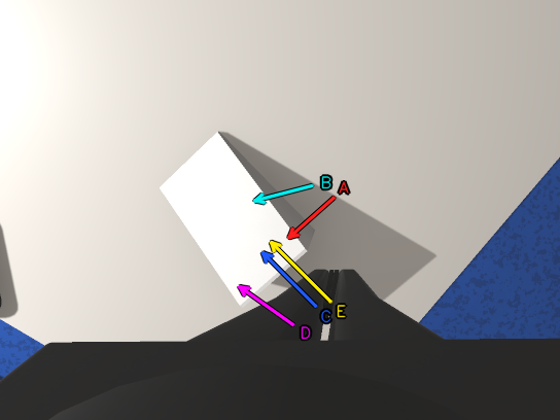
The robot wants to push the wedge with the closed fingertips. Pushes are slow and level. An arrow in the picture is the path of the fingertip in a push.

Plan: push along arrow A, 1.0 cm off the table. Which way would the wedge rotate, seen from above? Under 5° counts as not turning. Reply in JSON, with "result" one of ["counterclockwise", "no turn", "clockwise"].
{"result": "clockwise"}
